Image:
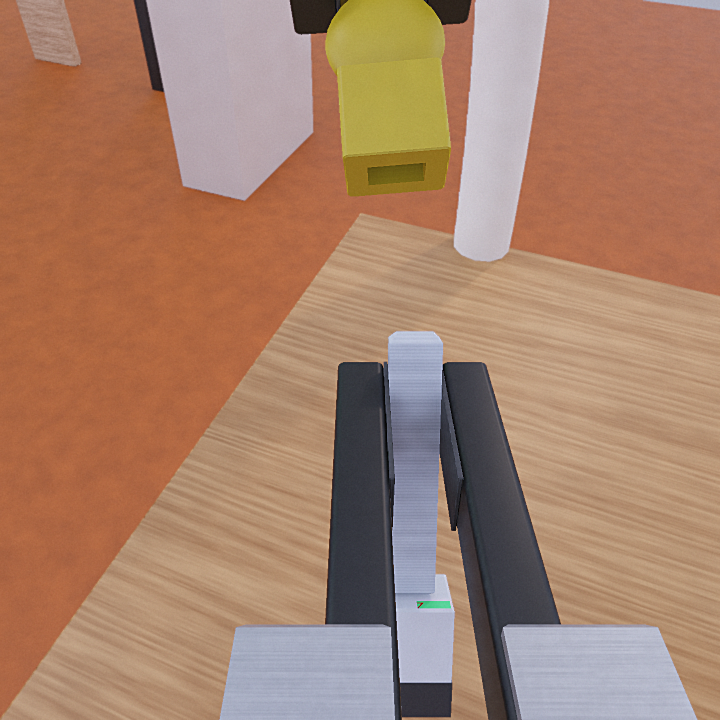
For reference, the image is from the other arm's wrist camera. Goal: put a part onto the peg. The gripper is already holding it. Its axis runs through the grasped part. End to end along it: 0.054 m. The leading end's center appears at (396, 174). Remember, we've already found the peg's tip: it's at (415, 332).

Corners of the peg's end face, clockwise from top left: (396, 331), (433, 331), (434, 334), (396, 334)
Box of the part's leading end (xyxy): [342, 147, 452, 197]
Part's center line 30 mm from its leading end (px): (385, 42)
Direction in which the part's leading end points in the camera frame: [0.07, 0.97, -0.23]
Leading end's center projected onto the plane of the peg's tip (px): (394, 327)
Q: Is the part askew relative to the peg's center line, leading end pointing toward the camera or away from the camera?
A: Toward
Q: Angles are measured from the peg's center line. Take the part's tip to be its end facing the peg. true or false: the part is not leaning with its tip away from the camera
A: true
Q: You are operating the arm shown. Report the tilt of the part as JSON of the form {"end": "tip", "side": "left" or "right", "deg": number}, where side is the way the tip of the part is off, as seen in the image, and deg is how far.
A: {"end": "tip", "side": "right", "deg": 6}
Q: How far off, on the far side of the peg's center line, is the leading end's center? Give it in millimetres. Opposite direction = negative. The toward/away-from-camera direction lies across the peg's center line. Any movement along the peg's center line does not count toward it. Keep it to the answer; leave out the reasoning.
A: 5
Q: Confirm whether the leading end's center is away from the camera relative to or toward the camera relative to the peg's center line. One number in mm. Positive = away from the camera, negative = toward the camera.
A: 5
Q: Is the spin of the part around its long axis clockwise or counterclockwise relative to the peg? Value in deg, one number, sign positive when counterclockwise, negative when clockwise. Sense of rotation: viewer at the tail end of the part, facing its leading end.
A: -2
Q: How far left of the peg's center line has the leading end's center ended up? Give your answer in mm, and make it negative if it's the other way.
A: 4
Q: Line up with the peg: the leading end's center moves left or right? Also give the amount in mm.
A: Right, 4 mm
